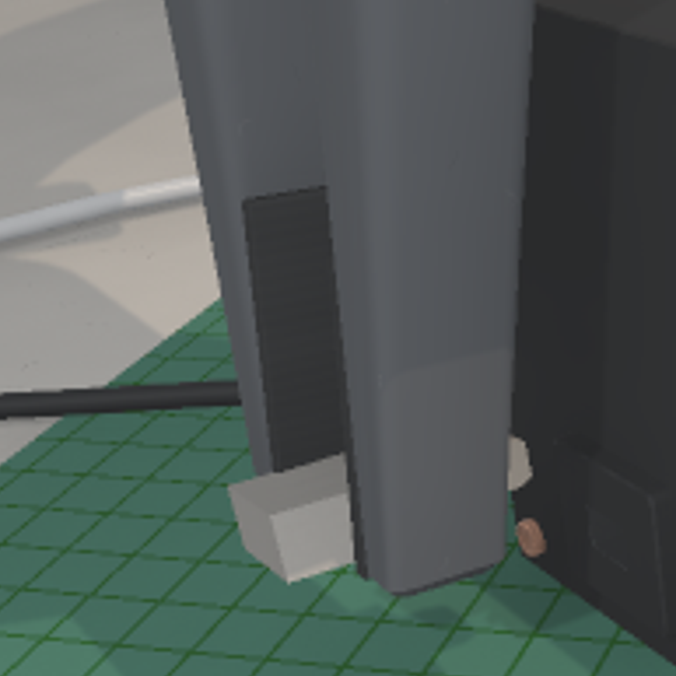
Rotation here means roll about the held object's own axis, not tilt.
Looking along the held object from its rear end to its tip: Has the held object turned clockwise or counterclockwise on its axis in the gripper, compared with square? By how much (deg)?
counterclockwise, 14 degrees
